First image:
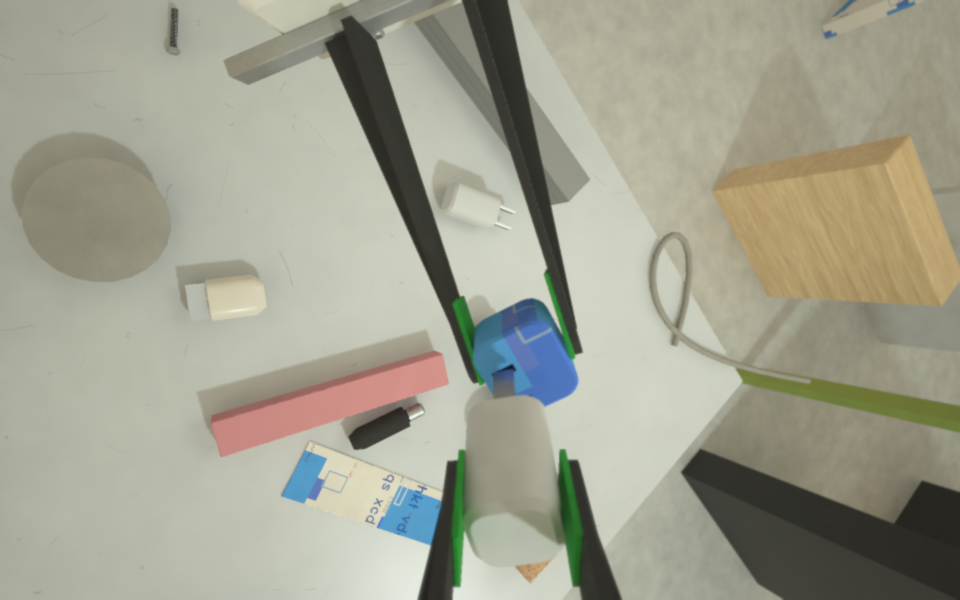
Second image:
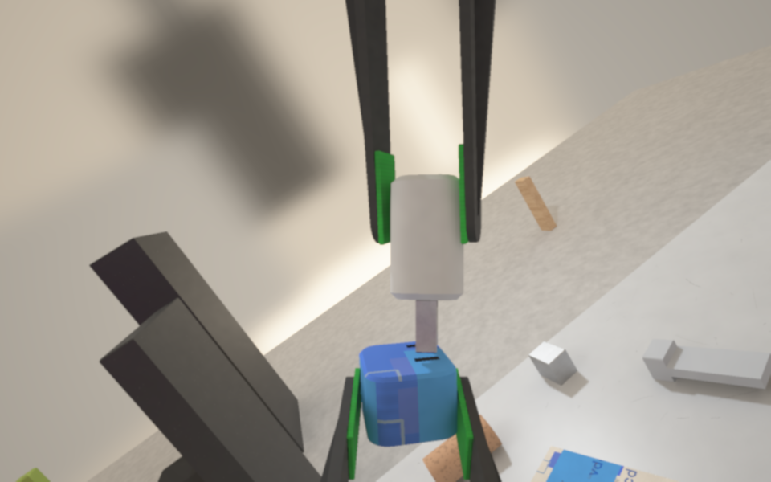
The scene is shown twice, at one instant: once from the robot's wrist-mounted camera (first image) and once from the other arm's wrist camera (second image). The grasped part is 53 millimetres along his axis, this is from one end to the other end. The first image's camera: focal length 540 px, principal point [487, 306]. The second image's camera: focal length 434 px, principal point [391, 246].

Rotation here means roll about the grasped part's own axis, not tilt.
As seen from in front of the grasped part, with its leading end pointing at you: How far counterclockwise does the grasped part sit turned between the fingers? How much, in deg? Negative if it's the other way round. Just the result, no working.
-12

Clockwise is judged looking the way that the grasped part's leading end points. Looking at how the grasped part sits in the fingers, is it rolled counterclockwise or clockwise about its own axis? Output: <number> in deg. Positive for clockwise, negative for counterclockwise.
-12

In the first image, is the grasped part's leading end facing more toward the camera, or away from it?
away

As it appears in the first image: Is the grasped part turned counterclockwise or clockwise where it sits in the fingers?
counterclockwise
